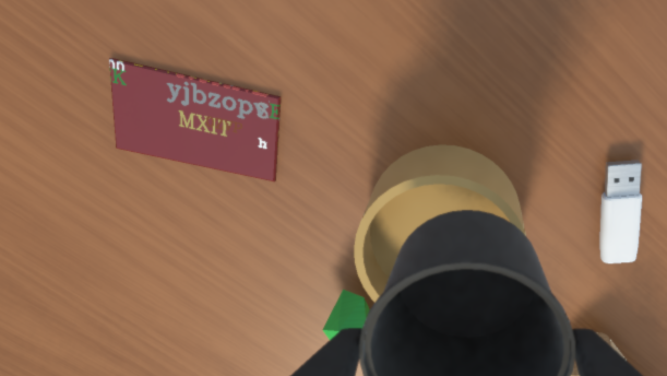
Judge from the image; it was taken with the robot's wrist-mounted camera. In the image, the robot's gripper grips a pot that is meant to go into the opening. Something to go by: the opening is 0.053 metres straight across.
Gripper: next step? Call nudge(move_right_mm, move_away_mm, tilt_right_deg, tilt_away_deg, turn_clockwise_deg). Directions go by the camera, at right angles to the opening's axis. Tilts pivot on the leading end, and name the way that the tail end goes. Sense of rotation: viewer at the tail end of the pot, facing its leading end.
nudge(-8.6, 4.7, 0, 0, 0)

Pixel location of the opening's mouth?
(441, 259)

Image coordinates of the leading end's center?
(467, 278)

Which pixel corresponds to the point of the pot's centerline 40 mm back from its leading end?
(467, 356)

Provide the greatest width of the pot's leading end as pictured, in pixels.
145 px

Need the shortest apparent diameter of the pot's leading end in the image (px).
127 px

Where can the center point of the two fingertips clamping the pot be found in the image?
(467, 334)

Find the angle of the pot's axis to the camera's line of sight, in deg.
28°

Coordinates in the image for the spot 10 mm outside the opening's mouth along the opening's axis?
(440, 273)

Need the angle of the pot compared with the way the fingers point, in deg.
1°

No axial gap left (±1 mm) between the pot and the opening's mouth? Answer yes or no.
no

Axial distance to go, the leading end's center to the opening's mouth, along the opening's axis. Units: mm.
20.9 mm

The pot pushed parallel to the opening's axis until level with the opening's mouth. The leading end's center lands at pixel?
(467, 248)

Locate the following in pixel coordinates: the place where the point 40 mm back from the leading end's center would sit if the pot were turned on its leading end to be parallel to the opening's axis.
(467, 357)
